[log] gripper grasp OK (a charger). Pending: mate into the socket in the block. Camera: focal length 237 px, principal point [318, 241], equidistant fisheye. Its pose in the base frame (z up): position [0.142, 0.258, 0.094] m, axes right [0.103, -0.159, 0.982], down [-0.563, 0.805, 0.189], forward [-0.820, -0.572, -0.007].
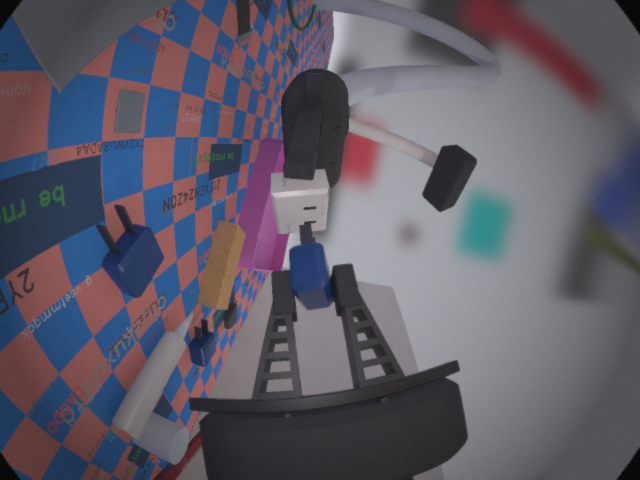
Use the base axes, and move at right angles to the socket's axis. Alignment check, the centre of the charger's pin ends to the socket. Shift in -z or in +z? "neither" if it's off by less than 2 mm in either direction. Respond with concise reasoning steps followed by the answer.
Move right ≈ 2.7 mm, along [0.16, -0.29, 0.94]
Move away from the camera ≈ 0.3 mm, along [-0.99, -0.05, 0.15]
z: 2.7 × 0.94 + 0.3 × 0.15 = 2.6 mm
Final answer: +z
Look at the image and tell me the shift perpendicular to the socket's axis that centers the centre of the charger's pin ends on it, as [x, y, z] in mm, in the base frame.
[0.2, -0.8, 2.6]
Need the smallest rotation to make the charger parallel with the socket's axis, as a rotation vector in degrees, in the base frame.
[2, -1, 2]
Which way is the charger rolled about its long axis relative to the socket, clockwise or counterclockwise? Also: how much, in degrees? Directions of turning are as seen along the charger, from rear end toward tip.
11° counterclockwise
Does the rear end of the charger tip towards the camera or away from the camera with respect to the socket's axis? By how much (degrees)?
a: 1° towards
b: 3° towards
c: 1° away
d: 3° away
b
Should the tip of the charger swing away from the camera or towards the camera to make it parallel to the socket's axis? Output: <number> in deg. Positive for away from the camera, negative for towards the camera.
-3
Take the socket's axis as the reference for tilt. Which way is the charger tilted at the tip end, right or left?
Right
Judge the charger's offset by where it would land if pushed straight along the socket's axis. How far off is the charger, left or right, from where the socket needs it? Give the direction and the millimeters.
2.7 mm left
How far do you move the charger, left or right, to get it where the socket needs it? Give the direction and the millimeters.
2.7 mm right
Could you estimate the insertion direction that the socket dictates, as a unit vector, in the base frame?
[0.00, -0.96, -0.29]
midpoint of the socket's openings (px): [310, 215]
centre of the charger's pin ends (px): [307, 231]
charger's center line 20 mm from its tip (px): [310, 262]
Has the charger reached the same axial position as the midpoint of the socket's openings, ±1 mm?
no
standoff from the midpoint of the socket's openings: 11.4 mm
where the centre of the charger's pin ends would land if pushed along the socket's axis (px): [305, 215]
